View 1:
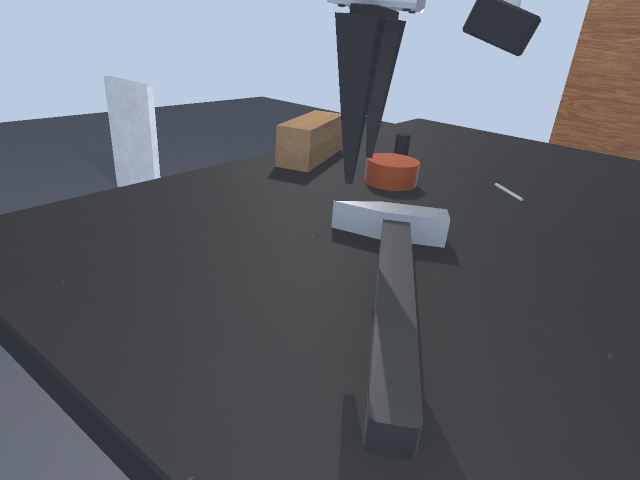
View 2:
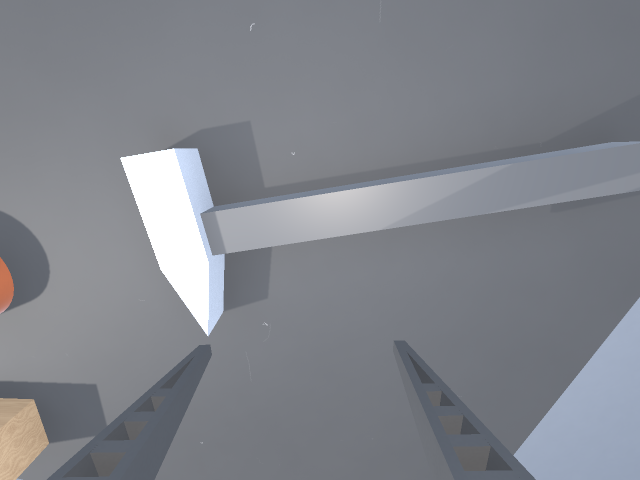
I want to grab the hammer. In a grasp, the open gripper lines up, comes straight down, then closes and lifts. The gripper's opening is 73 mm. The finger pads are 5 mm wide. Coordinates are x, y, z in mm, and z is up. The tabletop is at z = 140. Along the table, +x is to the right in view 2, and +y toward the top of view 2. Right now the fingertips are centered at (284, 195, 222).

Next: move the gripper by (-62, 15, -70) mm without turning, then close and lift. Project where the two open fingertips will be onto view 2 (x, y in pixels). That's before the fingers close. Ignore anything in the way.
(151, 253) and (268, 250)

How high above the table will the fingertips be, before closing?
13 mm

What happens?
It's held firmly, and lifts cleanly.

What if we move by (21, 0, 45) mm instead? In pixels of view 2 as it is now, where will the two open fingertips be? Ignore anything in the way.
(226, 473) and (522, 468)

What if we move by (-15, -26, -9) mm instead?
(192, 384) and (351, 380)

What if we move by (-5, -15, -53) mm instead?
(239, 310) and (361, 307)

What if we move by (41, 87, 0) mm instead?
(310, 114) and (551, 106)
